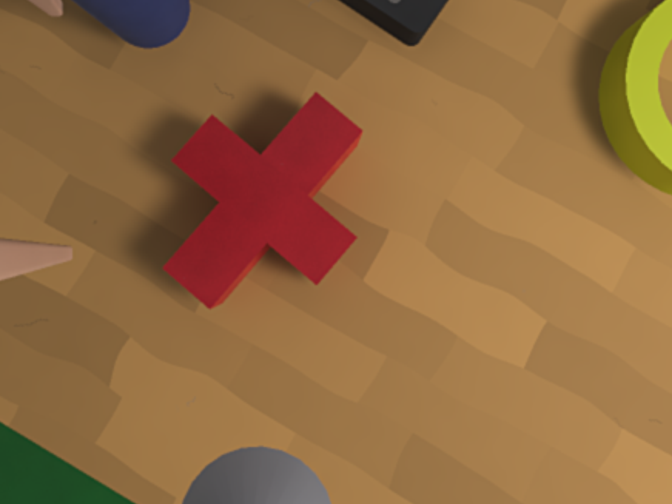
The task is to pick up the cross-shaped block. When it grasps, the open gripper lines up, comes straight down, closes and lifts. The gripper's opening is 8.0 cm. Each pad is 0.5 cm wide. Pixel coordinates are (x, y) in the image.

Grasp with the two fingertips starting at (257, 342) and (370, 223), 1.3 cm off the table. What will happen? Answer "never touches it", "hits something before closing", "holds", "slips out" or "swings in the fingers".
holds
